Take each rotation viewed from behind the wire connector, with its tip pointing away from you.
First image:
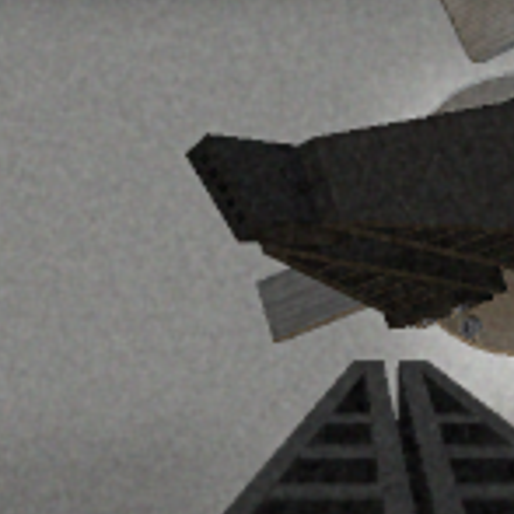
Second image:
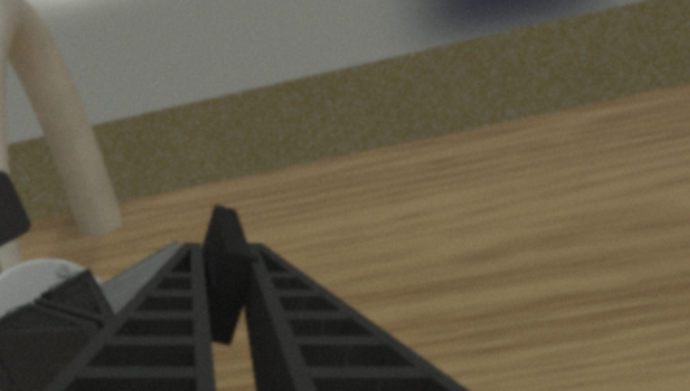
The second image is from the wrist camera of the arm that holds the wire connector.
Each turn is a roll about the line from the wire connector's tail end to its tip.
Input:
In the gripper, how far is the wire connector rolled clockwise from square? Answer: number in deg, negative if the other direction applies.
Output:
15
